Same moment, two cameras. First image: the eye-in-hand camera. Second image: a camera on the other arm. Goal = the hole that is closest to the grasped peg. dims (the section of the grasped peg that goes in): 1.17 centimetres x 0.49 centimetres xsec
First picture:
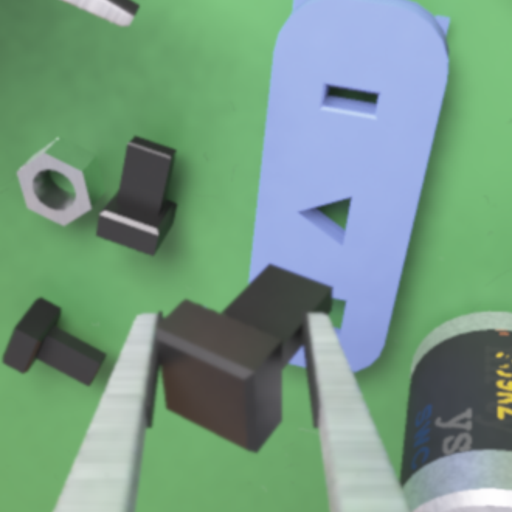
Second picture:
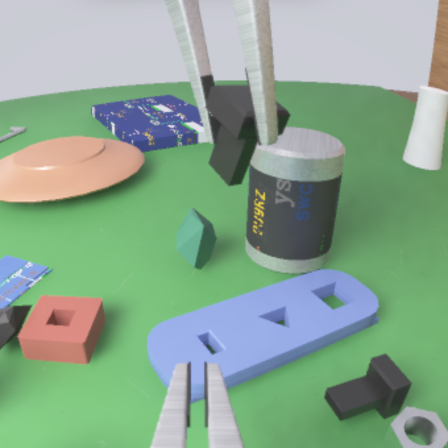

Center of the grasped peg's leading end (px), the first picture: (301, 285)
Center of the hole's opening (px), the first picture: (350, 101)
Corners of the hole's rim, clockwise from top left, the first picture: (325, 86), (378, 95), (374, 116), (322, 107)
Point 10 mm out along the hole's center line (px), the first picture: (344, 119)
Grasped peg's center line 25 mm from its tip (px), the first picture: (213, 382)
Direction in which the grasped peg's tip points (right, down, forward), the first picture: [0.56, -0.51, 0.66]
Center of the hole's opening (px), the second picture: (210, 341)
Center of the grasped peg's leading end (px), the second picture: (224, 174)
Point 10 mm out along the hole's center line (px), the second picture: (211, 321)
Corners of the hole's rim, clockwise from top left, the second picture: (197, 334), (209, 330), (224, 348), (212, 353)
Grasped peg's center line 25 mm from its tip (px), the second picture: (249, 105)
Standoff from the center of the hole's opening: 65.2 mm
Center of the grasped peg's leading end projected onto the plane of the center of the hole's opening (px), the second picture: (220, 335)
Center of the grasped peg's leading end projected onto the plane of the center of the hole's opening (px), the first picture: (352, 122)

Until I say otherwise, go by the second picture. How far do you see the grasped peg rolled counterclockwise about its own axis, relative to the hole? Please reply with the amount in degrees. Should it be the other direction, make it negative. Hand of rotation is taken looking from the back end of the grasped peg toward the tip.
5

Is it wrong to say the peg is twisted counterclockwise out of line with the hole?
No

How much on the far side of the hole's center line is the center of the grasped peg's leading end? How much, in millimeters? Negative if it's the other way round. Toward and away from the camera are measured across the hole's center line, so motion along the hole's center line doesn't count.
3.7

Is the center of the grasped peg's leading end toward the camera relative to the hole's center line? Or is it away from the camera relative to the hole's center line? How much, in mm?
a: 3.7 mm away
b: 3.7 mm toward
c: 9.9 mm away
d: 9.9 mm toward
a

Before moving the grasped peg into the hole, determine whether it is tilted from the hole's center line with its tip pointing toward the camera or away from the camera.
Away

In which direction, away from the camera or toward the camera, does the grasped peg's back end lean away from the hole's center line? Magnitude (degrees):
Toward, 13 degrees

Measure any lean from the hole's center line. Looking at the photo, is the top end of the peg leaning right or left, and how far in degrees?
Right, 15°
